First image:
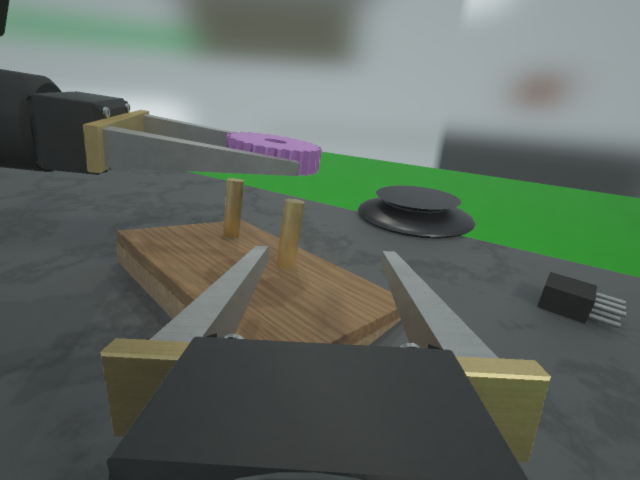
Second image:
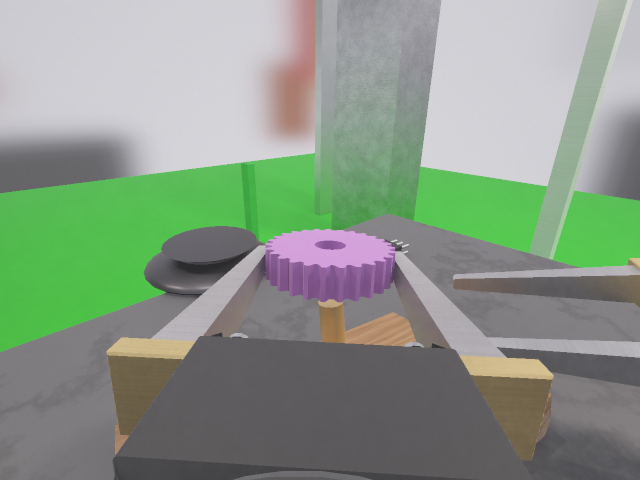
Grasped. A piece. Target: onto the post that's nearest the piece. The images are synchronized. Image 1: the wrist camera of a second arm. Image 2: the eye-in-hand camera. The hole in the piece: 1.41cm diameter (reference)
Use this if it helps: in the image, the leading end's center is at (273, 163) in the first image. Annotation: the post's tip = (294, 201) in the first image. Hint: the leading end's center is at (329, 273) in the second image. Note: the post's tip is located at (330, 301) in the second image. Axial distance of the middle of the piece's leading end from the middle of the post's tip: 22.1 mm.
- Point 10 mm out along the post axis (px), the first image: (296, 185)
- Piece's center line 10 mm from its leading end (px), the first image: (274, 147)
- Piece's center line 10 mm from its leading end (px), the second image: (329, 253)
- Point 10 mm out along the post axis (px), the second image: (329, 284)
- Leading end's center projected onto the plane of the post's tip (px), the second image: (332, 317)
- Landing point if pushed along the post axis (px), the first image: (269, 198)
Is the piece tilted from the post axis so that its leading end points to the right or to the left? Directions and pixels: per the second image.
Left
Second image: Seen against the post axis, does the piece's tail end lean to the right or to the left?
Right
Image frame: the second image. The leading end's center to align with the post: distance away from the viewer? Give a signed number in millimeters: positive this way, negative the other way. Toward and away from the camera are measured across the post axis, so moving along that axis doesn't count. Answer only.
16.9
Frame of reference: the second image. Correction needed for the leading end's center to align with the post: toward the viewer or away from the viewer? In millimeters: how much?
Away, 16.9 mm
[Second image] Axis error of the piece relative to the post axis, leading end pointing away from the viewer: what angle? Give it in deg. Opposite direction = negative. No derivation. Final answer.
1
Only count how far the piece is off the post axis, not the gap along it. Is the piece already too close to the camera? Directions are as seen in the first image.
Yes
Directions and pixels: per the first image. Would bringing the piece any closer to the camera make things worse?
Yes
